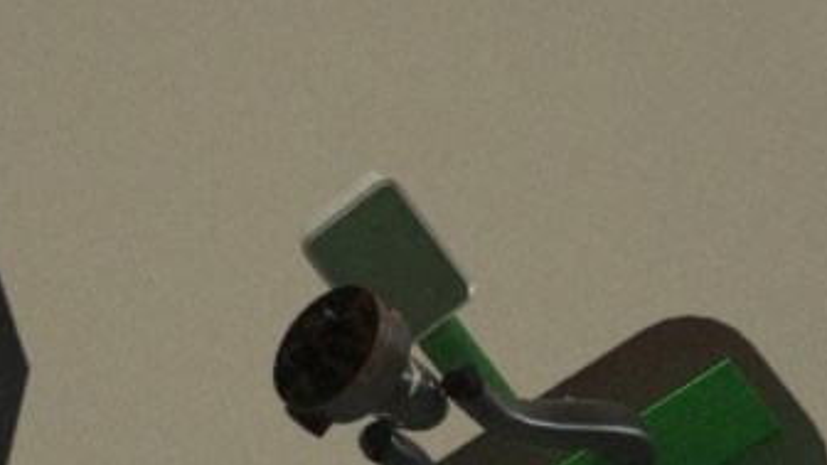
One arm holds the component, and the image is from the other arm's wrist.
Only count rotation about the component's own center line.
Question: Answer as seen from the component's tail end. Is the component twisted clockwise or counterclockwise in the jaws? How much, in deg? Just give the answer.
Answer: Clockwise, 20°

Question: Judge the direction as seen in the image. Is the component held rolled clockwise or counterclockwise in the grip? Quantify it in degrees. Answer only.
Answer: Counterclockwise, 20°

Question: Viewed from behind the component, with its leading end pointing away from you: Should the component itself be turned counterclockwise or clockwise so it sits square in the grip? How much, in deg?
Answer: Counterclockwise, 20°
